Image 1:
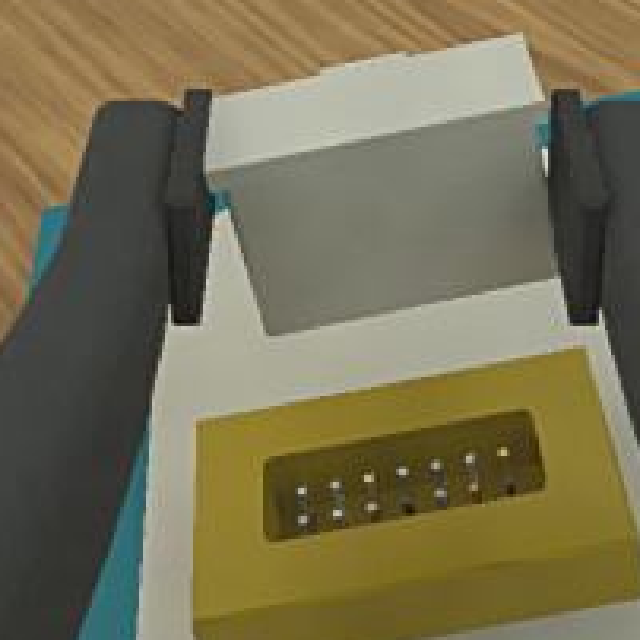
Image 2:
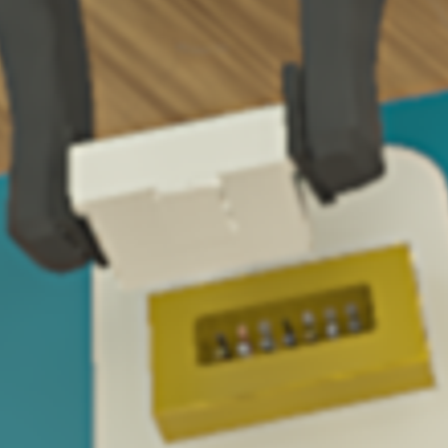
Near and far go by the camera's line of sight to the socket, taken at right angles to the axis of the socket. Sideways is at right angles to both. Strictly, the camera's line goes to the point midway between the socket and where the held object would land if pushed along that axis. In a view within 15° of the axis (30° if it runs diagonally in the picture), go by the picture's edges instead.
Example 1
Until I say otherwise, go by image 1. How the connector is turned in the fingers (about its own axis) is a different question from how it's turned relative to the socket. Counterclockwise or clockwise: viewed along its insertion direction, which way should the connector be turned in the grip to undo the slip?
It should be turned clockwise in the grip.
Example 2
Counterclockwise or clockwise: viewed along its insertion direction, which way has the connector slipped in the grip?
It has slipped counterclockwise in the grip.
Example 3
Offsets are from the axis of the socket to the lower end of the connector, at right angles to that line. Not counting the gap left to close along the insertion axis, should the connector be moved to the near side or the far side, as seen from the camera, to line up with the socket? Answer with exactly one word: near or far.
near
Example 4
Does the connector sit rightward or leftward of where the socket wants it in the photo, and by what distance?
Rightward, 4.6 mm
